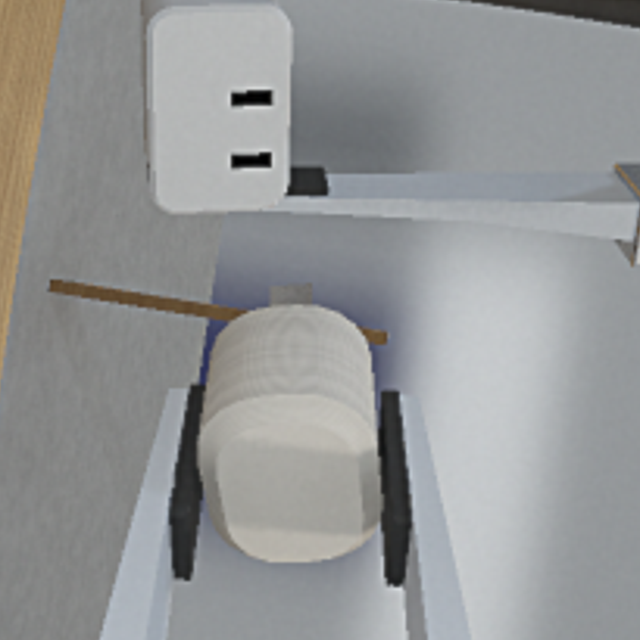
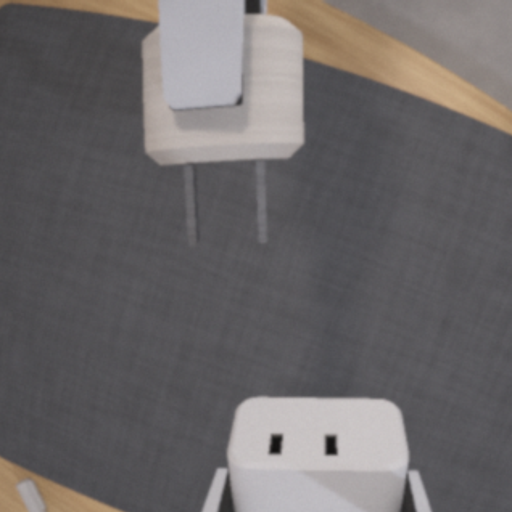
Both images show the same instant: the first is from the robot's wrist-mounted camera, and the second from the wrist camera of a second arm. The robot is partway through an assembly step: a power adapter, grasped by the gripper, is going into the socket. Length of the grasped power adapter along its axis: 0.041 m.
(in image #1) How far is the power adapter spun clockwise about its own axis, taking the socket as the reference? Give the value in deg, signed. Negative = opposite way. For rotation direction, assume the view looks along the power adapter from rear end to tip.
-8

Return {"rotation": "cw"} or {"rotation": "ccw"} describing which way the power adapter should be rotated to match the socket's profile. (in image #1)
{"rotation": "cw"}

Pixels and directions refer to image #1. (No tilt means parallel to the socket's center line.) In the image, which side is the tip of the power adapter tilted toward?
Right

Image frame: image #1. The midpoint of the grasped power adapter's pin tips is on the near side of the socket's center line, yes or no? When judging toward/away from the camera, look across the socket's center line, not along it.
No

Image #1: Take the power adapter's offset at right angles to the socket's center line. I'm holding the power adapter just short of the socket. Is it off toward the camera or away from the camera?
It's off away from the camera.

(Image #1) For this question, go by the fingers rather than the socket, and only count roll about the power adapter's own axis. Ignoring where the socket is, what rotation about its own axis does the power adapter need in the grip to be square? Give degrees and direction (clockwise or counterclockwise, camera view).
8° clockwise

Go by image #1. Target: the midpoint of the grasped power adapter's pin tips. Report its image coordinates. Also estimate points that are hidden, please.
(296, 322)

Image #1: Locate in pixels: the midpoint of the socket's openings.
(251, 129)

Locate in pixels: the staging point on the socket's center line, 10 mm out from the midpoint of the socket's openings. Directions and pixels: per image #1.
(258, 148)

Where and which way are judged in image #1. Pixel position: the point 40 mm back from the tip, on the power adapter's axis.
(291, 493)

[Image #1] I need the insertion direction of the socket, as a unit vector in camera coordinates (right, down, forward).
[-0.18, -0.42, 0.89]

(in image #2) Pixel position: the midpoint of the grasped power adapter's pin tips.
(228, 242)

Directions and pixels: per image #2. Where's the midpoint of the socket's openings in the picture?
(303, 444)

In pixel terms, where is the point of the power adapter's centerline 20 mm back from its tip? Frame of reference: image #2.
(224, 135)

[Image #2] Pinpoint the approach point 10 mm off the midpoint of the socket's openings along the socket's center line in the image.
(303, 409)

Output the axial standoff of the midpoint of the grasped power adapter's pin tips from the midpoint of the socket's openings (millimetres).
48.7 mm

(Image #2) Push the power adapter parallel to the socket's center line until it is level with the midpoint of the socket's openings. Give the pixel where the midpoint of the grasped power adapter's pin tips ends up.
(243, 444)

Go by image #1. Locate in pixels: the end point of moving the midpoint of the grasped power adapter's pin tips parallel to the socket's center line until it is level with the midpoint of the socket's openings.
(254, 196)
